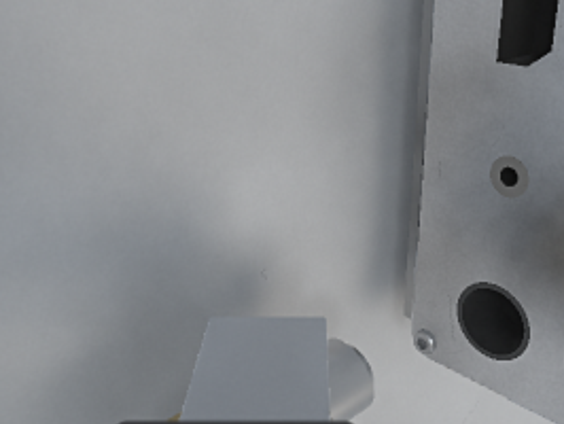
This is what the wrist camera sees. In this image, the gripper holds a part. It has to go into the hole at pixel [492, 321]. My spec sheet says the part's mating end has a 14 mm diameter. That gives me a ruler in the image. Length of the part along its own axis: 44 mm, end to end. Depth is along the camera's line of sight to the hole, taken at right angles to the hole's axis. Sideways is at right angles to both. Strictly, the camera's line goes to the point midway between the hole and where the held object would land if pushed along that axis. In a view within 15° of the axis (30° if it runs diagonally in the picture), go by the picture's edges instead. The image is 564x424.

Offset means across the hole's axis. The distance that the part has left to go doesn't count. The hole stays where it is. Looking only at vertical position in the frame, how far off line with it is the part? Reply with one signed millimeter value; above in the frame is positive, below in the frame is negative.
+7 mm
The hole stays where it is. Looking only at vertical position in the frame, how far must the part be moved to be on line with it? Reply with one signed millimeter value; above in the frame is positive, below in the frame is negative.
-7 mm
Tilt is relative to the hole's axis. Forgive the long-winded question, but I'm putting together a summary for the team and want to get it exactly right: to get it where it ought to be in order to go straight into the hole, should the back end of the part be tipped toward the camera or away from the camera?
Toward
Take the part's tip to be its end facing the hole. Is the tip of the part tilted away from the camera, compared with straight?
No
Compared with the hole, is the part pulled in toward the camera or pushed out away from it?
Pushed out
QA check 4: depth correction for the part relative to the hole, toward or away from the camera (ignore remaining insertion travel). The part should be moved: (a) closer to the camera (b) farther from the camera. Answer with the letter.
a
